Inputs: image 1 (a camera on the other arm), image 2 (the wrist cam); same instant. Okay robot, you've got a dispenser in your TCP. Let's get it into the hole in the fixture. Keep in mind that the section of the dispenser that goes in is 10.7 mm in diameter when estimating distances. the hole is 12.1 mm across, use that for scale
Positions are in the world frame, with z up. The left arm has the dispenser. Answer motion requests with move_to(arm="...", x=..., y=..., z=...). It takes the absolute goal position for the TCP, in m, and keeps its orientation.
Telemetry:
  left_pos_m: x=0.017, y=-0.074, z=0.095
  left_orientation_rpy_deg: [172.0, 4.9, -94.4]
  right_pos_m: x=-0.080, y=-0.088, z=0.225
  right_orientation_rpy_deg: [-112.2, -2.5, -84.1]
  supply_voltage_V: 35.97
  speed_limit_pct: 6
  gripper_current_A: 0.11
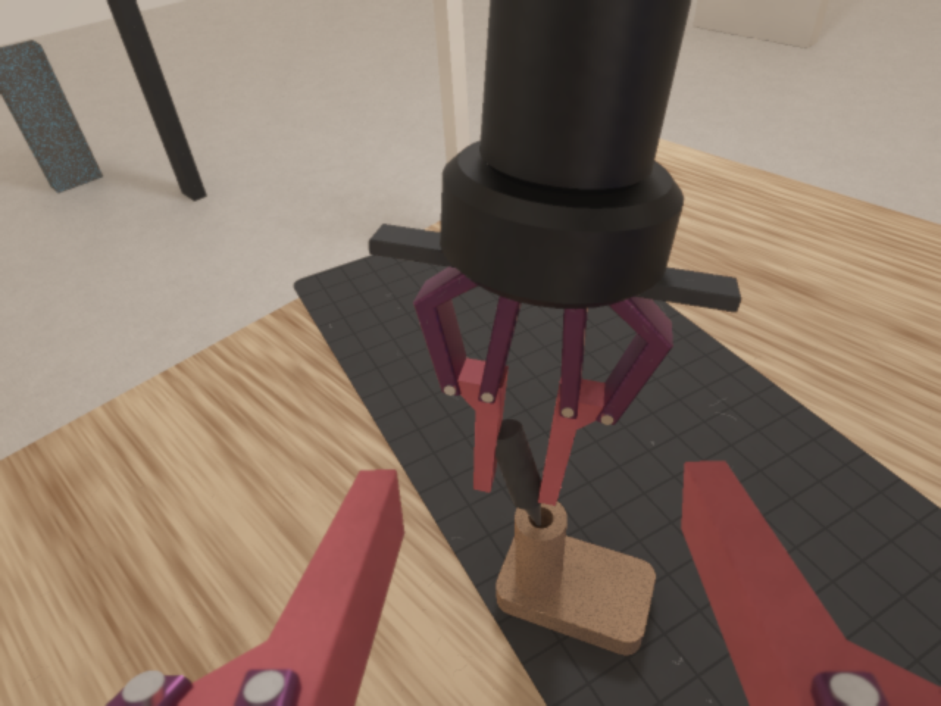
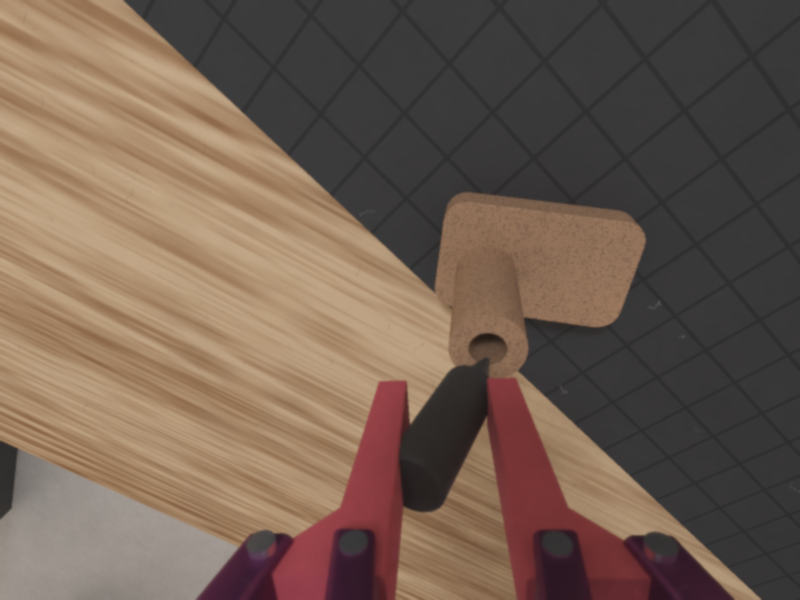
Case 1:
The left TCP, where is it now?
x=0.017, y=-0.074, z=0.095
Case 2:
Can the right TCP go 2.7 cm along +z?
move_to(arm="right", x=-0.080, y=-0.088, z=0.252)
